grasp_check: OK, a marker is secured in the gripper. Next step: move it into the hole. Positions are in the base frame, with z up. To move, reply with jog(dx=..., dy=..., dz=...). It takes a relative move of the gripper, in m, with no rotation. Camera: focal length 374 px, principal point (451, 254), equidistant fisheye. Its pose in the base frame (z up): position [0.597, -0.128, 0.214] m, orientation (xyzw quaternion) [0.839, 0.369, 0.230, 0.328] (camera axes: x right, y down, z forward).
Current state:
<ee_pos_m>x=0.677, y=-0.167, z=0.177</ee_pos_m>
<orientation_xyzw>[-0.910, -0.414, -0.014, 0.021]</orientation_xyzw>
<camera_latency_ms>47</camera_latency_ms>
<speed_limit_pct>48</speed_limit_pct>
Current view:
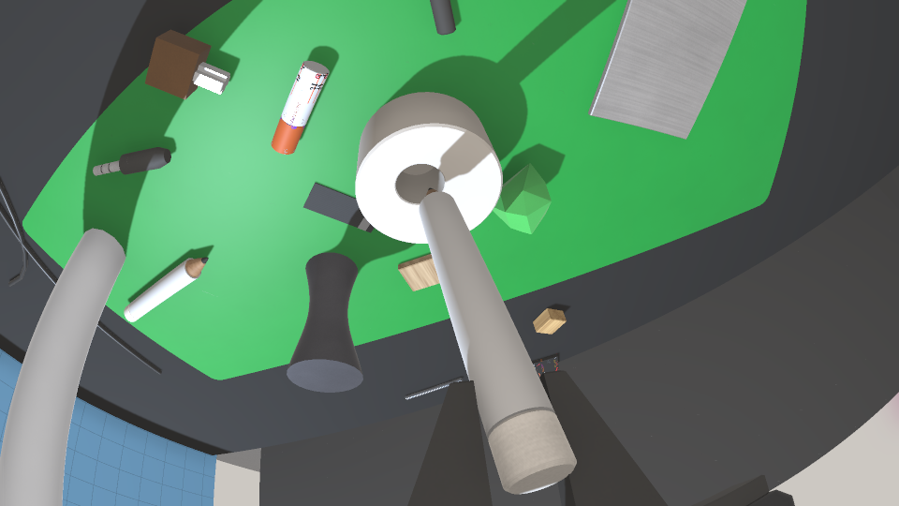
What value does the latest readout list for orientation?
[-0.910, -0.414, -0.014, 0.021]
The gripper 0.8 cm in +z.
jog(dx=0.000, dy=0.000, dz=0.008)
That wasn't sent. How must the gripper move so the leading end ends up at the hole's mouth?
jog(dx=-0.005, dy=-0.002, dz=0.000)
